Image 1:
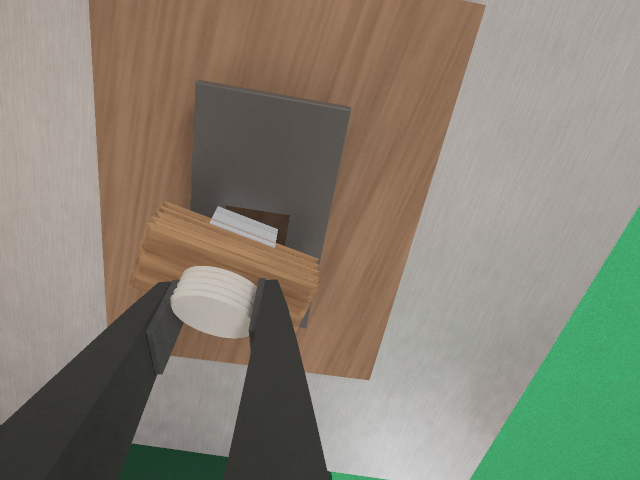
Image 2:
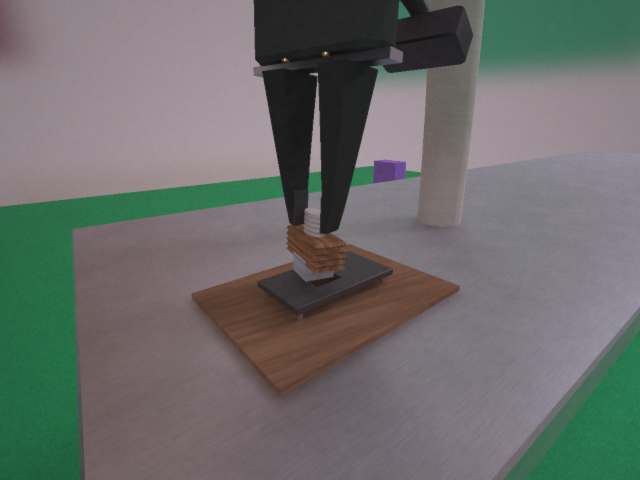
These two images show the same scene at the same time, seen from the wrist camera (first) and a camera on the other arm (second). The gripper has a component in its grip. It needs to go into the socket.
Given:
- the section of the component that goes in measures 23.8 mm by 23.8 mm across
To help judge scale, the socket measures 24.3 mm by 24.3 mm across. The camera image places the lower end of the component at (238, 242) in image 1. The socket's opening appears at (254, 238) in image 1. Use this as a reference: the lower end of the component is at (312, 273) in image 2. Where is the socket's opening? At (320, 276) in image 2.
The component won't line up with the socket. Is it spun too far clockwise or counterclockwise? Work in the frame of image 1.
It's spun 14° too far clockwise.
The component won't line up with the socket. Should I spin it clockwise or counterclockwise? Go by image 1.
Spin it 14° counterclockwise.
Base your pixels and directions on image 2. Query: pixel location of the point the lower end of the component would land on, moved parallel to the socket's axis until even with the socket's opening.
(313, 274)
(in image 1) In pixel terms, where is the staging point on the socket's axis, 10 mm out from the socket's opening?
(251, 251)
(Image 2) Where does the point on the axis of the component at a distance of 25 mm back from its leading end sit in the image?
(314, 243)
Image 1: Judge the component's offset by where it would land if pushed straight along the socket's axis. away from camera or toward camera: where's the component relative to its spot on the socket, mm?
away from camera, 3.2 mm
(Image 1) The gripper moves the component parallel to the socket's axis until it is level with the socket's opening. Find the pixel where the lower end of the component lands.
(238, 241)
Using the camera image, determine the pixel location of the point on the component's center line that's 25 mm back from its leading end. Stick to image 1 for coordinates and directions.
(227, 274)
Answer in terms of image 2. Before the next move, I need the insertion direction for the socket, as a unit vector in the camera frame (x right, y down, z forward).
[0.01, 0.95, 0.32]
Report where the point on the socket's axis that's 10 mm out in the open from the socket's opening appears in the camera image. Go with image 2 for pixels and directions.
(320, 264)
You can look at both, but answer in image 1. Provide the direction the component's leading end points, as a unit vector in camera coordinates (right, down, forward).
[-0.02, -0.43, 0.90]
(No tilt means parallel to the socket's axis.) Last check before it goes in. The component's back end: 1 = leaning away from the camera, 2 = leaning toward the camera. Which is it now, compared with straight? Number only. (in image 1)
2
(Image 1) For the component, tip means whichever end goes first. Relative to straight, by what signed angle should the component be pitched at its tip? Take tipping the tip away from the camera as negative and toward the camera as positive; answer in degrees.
+4°
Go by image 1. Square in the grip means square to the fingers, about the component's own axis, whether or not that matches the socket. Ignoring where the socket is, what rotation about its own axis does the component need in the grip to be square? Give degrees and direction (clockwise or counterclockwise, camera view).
24° counterclockwise
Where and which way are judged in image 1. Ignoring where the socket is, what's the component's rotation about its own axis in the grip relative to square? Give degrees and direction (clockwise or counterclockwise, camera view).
24° clockwise
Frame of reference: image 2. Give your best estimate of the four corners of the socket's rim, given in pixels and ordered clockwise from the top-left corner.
(298, 275), (322, 267), (342, 277), (317, 286)
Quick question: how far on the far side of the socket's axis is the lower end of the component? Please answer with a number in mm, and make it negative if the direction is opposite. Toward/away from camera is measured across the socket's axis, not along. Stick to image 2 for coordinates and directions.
3.1
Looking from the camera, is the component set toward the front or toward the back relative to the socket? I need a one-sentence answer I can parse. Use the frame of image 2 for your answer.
It is set toward the back.
